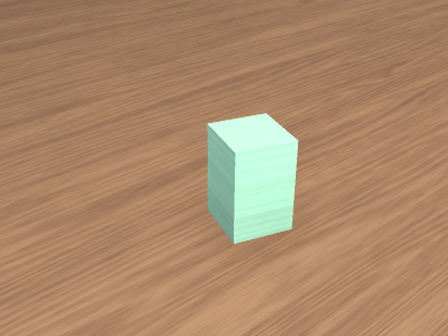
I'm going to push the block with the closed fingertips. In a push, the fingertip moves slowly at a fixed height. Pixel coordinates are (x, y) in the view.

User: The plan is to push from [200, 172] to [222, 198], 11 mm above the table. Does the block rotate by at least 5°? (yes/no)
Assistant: yes
